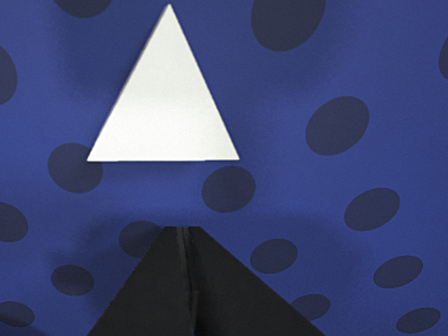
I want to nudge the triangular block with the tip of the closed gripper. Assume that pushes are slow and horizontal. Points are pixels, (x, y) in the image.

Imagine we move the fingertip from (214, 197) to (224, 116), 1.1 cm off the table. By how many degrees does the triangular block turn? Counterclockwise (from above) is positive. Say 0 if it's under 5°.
46
